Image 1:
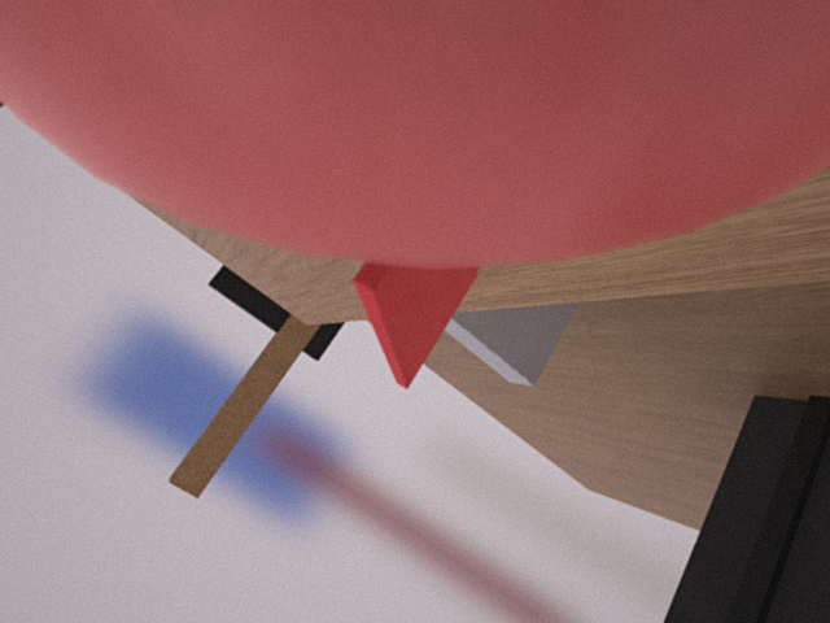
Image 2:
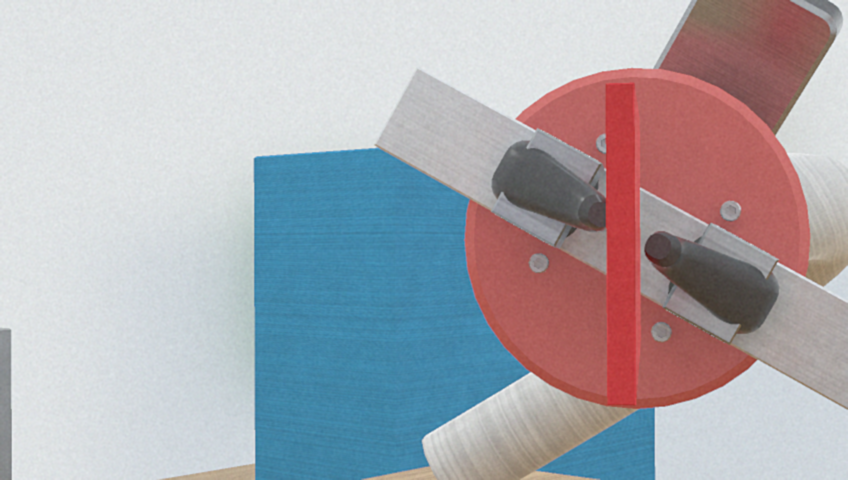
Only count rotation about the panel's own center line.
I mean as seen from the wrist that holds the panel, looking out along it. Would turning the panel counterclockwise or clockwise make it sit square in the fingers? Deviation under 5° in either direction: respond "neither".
Counterclockwise
